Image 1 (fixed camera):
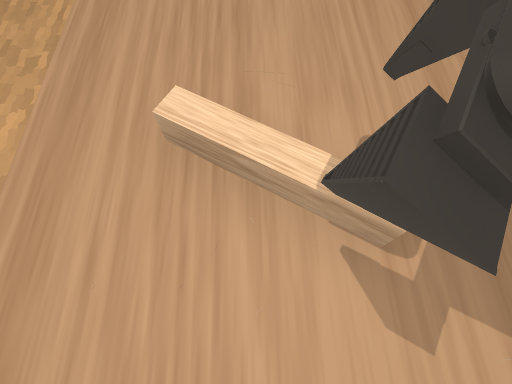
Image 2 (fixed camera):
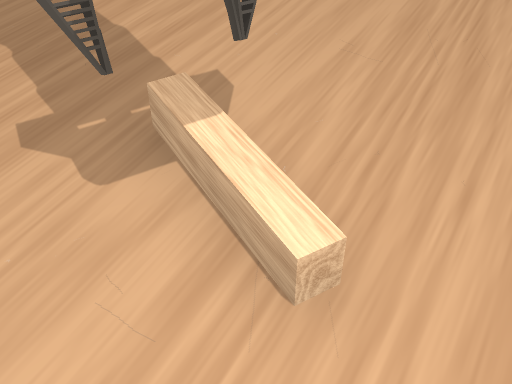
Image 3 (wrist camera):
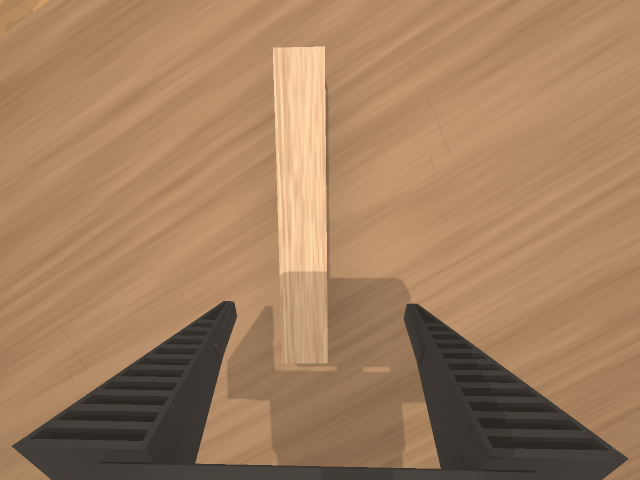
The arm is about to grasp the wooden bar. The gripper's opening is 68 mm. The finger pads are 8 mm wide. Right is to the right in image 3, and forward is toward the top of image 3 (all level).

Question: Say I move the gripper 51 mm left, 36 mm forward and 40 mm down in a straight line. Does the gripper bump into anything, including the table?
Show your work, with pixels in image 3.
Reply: Path of the gripper's tip: [320, 309] to [224, 216]
Height above the table: 68 mm to 27 mm
After 66 mm, a finger hits the wooden bar at [305, 233].
Answer: Yes
